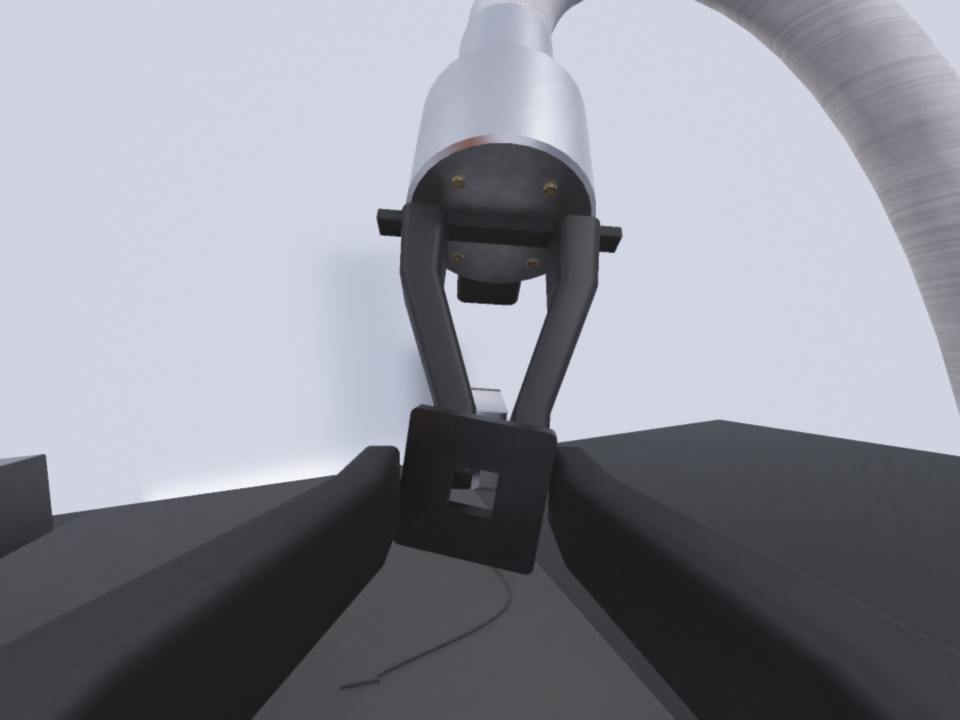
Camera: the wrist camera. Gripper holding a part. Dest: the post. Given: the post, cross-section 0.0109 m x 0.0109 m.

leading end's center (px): [474, 483]
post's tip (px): [492, 475]
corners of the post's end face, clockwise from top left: [480, 463], [505, 464], [503, 488], [478, 486]
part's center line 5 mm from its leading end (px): [471, 491]
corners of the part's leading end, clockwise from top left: [416, 402], [557, 429], [532, 565], [398, 533]
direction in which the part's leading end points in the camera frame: [0.15, -0.10, 0.98]
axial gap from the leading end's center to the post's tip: 7 mm
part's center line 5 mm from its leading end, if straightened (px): [474, 491]
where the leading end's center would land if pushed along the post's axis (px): [474, 474]
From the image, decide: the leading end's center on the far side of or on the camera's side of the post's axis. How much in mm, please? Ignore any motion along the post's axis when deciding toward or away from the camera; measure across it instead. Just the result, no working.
camera's side, 1 mm
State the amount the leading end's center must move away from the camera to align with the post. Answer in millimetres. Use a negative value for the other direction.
1
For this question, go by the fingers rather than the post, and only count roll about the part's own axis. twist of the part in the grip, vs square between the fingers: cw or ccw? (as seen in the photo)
cw
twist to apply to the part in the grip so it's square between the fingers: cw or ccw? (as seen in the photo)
ccw
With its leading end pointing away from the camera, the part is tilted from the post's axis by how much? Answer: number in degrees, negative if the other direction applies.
1
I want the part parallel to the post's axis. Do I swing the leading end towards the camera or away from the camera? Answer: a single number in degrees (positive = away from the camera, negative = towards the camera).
-1
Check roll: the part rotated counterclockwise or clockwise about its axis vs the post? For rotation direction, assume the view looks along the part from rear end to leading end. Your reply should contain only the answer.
clockwise
